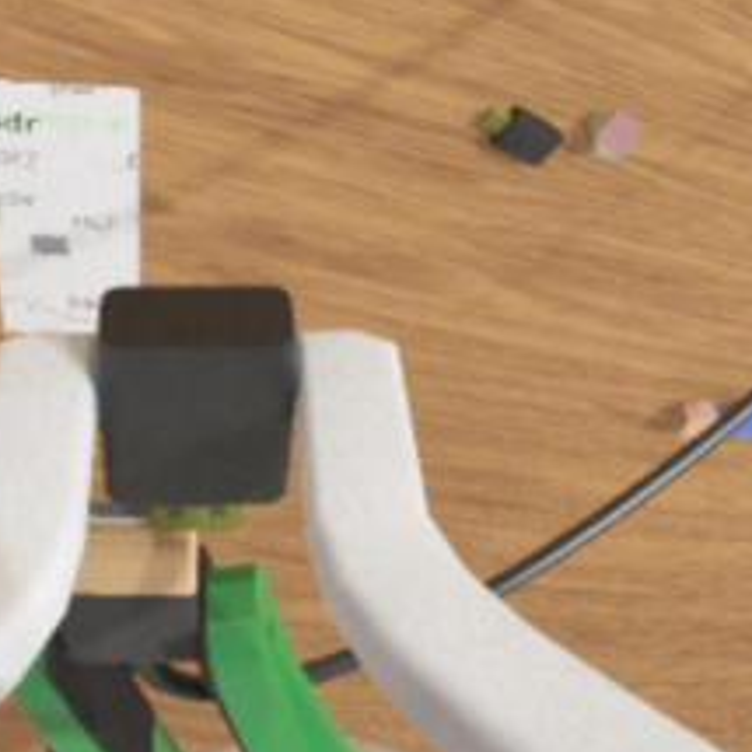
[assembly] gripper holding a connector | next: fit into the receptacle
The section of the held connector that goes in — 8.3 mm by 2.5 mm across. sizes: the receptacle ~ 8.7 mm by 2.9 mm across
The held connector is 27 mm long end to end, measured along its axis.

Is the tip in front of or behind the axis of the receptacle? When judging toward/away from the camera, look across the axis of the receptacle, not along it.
In front
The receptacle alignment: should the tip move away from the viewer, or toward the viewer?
Away
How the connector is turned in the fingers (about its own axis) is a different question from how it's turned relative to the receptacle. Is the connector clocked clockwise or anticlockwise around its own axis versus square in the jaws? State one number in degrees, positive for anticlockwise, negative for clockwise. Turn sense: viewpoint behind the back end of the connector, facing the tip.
+0.6
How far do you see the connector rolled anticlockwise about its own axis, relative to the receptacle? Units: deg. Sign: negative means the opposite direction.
+0.6
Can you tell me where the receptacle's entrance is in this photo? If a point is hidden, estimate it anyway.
[116, 515]
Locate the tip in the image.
[195, 521]
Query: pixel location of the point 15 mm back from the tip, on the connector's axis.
[195, 417]
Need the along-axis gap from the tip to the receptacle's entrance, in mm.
0.9
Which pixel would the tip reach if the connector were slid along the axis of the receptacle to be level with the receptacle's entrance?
[196, 527]
